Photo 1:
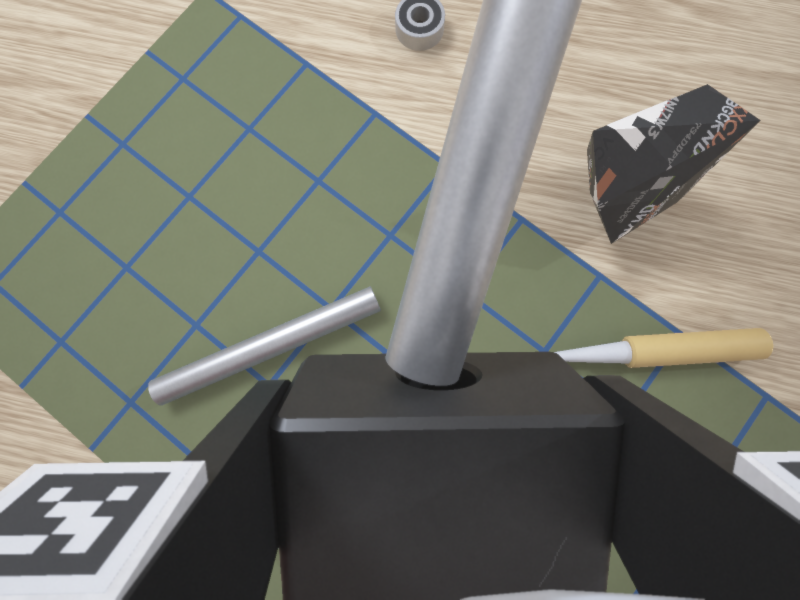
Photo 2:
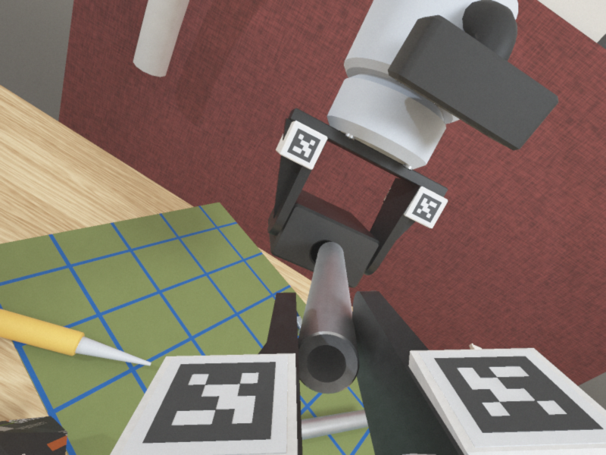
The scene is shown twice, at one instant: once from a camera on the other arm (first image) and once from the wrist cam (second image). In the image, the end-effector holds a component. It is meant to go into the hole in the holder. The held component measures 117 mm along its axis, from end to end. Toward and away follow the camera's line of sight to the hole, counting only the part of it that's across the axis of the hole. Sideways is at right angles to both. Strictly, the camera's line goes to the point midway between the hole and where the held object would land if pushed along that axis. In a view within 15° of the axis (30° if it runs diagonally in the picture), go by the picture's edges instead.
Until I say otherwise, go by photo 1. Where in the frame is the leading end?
[422, 366]
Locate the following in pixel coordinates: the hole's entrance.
[438, 372]
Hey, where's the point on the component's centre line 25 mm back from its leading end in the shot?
[463, 229]
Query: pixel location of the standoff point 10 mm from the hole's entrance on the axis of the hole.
[439, 319]
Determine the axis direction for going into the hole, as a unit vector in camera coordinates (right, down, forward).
[0.01, 0.97, 0.22]
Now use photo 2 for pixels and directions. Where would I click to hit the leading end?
[330, 254]
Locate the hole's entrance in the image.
[323, 253]
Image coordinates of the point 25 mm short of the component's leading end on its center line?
[330, 264]
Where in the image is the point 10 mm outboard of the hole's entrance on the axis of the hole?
[327, 260]
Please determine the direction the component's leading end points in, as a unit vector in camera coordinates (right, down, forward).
[0.08, -0.12, 0.99]
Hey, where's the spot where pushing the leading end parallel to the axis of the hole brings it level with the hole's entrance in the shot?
[330, 253]
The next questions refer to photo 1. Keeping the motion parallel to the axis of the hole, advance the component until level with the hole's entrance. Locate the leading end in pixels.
[422, 376]
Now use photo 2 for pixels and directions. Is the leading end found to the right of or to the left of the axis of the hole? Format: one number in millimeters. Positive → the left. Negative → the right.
-3.1
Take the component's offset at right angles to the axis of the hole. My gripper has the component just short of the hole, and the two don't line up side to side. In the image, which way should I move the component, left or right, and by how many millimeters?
Left, 3.1 mm
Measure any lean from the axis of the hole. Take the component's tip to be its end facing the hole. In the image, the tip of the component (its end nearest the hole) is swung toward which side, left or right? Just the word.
right
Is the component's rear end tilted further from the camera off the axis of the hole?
no
